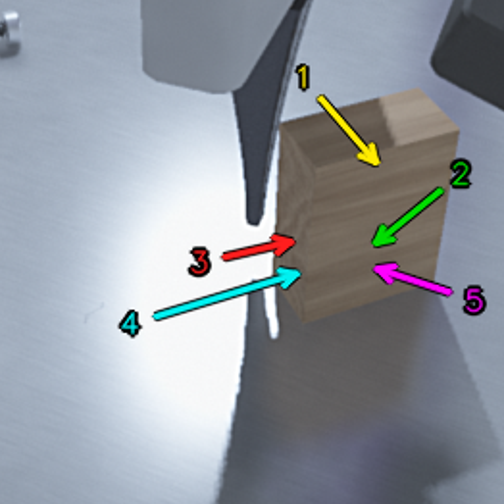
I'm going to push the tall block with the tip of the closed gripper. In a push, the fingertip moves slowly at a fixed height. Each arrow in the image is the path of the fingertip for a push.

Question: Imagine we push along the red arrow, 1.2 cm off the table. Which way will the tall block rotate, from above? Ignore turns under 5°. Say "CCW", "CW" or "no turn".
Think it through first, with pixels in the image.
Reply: The push goes from (224, 257) to (290, 241).
In the image, it goes mostly right.
The center of mass is at (360, 206). Projected to the push's height, it's at (355, 253).
The push's line passes above the center of mass.
Pushing right, above the center of mass, turns it clockwise.
Answer: CW
